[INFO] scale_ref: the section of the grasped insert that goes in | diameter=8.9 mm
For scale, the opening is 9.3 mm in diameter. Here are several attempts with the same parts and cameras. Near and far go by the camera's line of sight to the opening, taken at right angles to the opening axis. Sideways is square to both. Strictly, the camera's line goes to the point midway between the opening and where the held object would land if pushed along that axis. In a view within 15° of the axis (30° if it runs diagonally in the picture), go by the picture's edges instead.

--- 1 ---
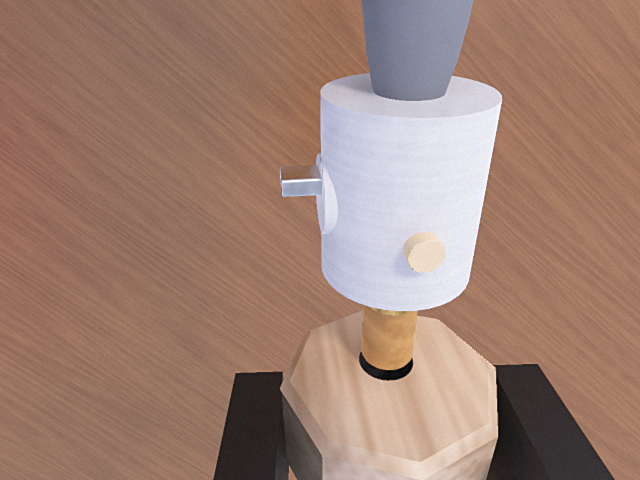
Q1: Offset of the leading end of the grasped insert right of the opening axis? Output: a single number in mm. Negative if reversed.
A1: 0.0
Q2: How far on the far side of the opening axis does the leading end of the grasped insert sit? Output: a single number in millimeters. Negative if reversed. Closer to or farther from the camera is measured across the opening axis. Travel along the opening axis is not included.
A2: 0.0
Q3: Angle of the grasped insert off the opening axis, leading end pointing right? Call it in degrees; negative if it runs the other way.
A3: 0
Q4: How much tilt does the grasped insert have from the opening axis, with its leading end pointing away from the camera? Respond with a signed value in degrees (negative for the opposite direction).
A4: 0
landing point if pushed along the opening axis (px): [385, 360]

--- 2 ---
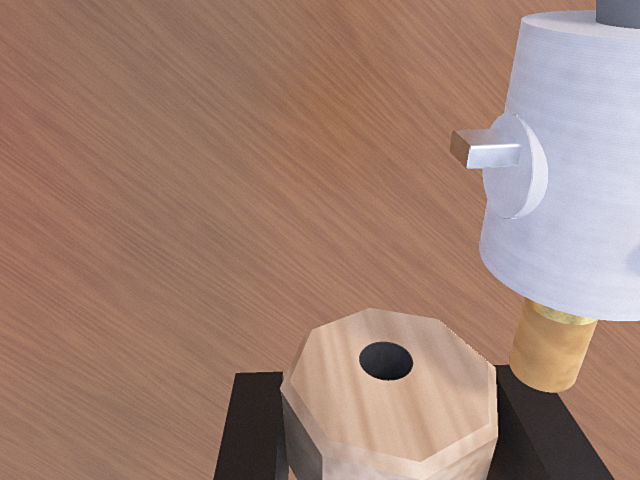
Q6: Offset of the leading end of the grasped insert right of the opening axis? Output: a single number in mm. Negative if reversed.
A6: 23.2
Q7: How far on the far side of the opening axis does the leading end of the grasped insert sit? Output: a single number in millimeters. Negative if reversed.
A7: -5.7
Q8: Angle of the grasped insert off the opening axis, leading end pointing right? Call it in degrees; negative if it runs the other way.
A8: 0
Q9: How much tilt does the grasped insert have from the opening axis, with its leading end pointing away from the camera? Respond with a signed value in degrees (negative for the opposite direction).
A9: 0
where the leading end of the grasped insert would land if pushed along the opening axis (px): [524, 422]

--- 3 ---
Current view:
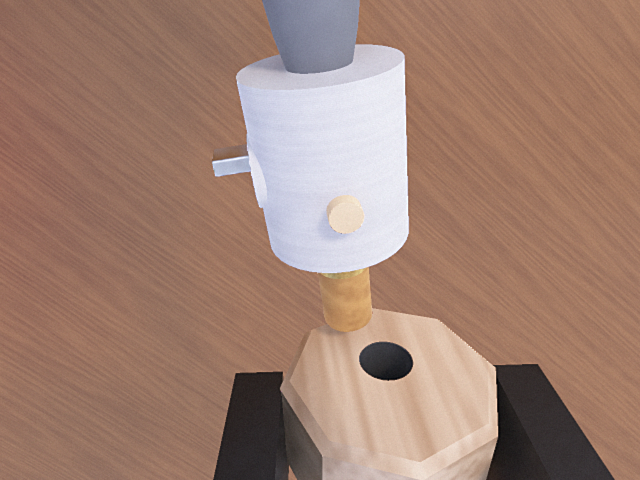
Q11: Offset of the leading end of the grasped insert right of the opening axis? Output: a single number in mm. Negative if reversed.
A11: -7.2
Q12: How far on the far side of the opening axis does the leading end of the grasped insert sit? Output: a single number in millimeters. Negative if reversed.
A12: 5.9
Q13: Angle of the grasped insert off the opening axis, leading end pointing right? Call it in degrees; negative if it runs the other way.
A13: 6
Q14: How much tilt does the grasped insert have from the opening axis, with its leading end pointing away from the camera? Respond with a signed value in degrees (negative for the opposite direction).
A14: 2
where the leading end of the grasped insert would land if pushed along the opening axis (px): [347, 334]

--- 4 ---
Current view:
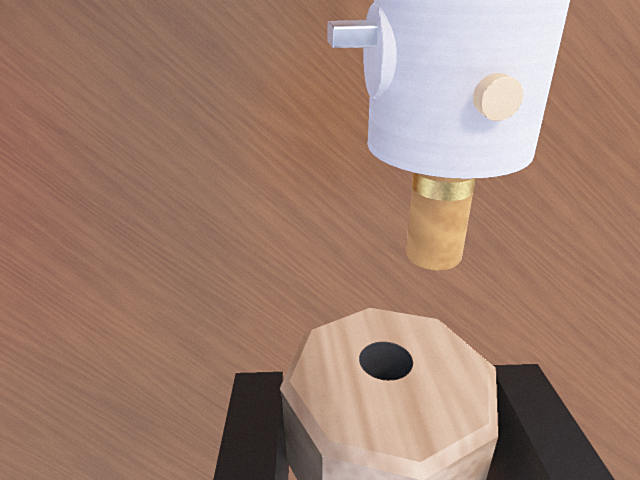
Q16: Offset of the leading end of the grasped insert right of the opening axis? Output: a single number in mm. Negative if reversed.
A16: 5.9
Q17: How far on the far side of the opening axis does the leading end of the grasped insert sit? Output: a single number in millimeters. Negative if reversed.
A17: 4.3
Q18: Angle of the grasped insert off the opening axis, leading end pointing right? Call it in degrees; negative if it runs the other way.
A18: 0
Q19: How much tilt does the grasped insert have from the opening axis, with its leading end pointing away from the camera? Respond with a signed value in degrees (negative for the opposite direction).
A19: 0
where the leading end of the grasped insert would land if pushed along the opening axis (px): [420, 348]
